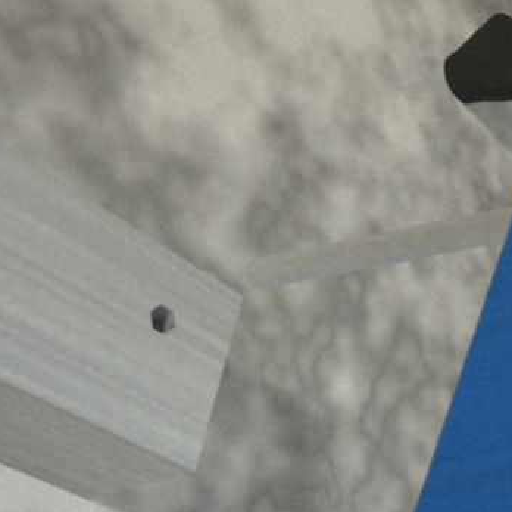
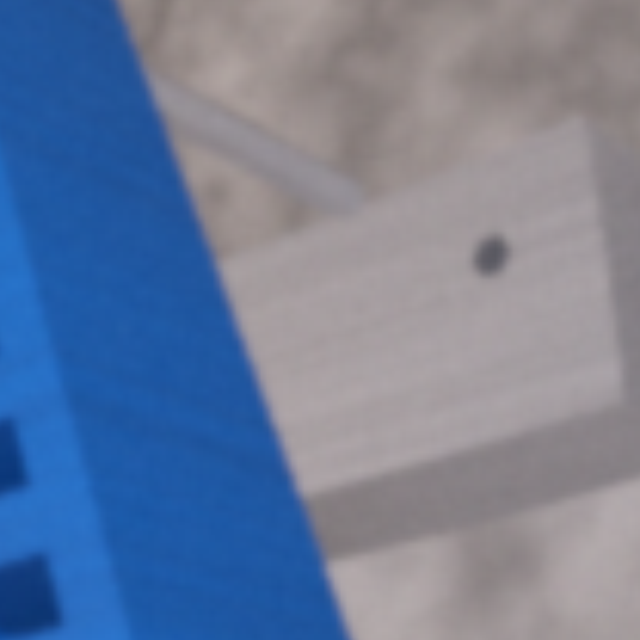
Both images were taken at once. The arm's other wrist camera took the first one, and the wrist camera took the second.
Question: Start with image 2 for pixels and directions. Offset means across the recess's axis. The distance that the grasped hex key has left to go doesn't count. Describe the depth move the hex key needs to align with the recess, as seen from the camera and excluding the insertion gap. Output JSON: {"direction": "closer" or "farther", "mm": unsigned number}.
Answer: {"direction": "closer", "mm": 2}
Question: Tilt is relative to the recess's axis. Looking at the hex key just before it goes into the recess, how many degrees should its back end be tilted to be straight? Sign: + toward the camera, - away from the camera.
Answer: -7°
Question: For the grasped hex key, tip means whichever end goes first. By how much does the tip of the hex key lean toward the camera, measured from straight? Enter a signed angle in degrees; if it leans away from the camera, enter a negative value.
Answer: -7°
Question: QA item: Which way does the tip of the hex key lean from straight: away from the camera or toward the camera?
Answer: The tip leans 7° away from the camera.
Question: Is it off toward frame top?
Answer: No
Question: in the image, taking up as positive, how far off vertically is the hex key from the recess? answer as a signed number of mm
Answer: -1 mm
